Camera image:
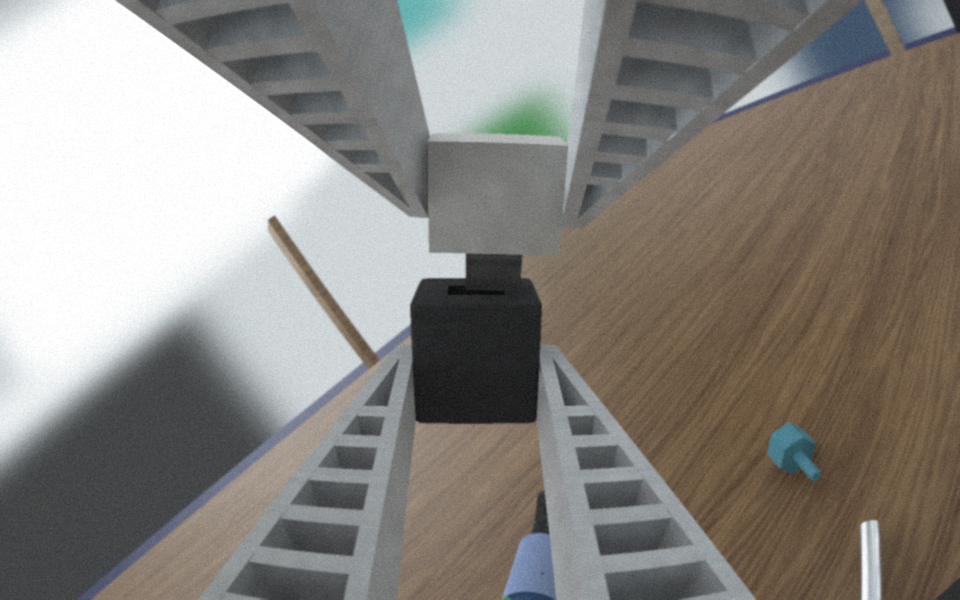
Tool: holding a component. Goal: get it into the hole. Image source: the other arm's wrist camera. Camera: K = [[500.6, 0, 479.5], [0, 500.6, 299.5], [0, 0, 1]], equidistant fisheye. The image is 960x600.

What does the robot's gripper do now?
Swing the component's back end 12° further from the camera, pivoting on its leading end. Shift the component 3.1 mm to the left and 2.0 mm nearer to the camera. Then guide it straight in.

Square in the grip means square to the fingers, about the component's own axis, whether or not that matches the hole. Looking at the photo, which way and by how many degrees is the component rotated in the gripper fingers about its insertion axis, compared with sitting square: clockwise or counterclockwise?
counterclockwise, 8°

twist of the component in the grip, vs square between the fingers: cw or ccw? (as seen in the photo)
ccw
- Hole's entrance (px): (475, 290)
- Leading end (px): (492, 282)
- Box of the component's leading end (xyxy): [466, 275, 518, 290]
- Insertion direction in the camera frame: [0.00, 0.96, 0.28]
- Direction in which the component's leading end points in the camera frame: [-0.03, 0.88, 0.47]
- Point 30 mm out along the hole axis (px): (475, 132)

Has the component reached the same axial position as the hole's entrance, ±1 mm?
Yes
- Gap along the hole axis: 0.9 mm
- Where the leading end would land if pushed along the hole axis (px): (491, 287)
